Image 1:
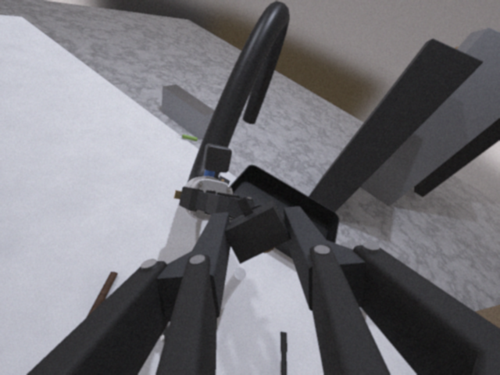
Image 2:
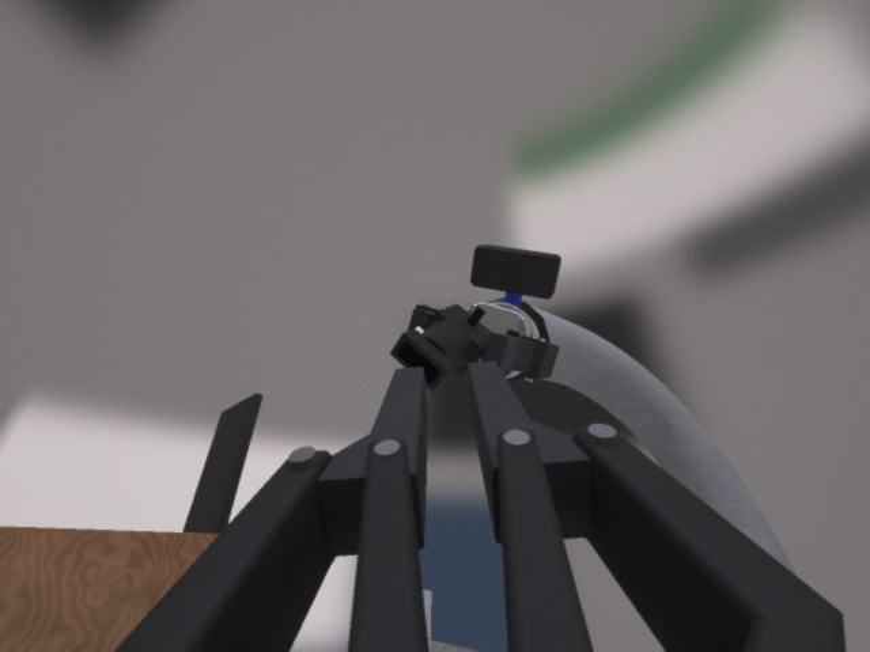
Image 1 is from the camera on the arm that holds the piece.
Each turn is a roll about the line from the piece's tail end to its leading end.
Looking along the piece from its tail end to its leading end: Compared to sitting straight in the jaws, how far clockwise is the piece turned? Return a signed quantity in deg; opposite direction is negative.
-23
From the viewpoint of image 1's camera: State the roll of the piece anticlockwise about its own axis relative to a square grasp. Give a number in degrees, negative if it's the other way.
23
